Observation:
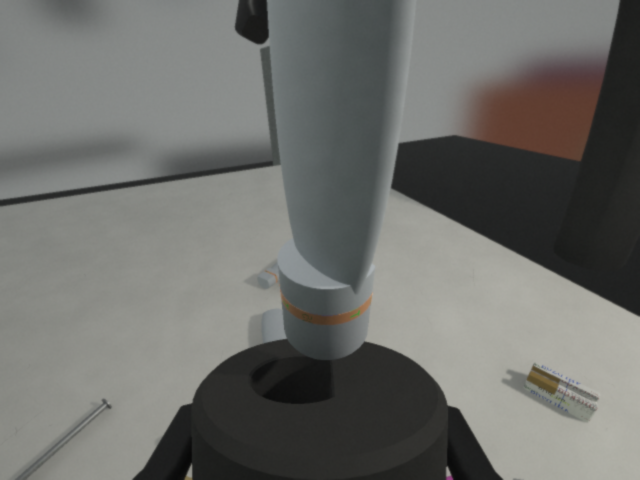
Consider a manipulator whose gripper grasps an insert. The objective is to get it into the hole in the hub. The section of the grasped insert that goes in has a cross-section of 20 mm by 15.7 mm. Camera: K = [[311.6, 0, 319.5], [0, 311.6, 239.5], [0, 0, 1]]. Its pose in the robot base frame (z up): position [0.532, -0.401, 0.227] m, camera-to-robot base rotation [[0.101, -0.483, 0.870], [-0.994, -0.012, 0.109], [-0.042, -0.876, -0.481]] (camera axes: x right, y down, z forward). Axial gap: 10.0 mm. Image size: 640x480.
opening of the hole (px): (300, 374)
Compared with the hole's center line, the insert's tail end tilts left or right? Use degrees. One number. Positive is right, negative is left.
-1
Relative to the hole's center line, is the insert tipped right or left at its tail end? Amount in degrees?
left, 1°
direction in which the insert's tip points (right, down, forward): [0.00, 0.84, 0.55]
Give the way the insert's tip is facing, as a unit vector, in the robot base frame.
[0.07, 0.05, -1.00]
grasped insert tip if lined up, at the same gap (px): (300, 331)
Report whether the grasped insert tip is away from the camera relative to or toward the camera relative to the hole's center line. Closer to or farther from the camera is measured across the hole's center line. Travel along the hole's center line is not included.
away
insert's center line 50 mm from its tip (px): (328, 98)
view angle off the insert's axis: 42°
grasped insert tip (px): (326, 325)
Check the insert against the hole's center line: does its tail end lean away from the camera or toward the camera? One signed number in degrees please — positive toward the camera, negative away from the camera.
+31
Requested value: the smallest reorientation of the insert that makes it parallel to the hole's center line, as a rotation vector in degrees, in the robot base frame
[-2, 30, 1]
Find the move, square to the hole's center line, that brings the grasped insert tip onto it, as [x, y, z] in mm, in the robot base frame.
[-4.3, 5.3, 2.1]
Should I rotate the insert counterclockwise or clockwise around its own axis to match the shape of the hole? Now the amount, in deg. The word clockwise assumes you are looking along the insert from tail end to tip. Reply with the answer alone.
clockwise, 35°
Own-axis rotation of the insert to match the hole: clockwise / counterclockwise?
clockwise
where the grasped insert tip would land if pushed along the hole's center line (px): (325, 366)
